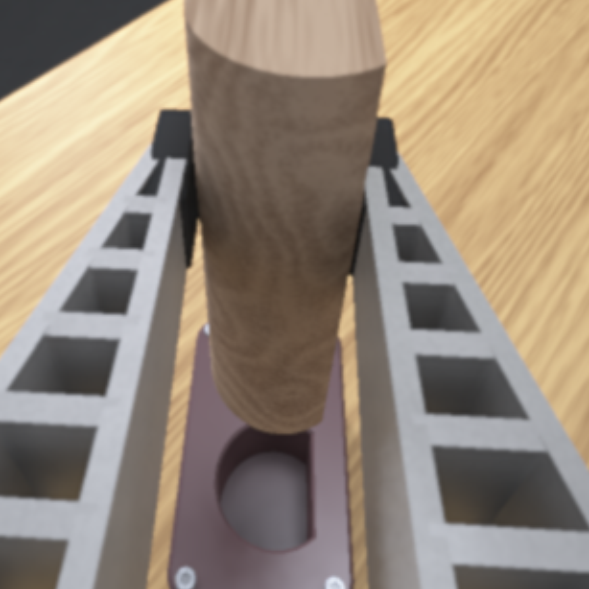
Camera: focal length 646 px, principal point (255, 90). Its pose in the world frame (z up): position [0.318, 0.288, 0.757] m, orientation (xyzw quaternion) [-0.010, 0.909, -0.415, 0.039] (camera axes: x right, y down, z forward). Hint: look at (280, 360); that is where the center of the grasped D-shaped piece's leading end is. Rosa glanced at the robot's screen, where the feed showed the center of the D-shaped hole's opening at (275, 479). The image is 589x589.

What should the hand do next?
It's lined up and straight, so push it straight in.
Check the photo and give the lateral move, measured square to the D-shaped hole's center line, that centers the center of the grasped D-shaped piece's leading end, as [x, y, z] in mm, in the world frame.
[-1.0, -0.3, -0.1]
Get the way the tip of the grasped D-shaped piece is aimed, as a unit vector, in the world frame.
[0.07, 0.00, -1.00]
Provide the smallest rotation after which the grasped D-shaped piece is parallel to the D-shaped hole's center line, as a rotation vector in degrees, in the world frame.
[0, 0, 0]
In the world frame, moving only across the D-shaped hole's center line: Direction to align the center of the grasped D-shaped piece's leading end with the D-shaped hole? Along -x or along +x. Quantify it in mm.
-x, 1 mm
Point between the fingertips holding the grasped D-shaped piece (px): (274, 148)
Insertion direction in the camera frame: [-0.01, 0.75, 0.66]
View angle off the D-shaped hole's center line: 18 degrees
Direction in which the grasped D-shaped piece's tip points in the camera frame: [-0.01, 0.75, 0.66]
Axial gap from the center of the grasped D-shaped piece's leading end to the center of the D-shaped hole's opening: 74 mm
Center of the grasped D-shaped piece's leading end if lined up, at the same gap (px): (285, 359)
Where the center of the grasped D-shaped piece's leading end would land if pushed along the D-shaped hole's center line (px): (272, 480)
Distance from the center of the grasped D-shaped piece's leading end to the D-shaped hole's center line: 1 mm
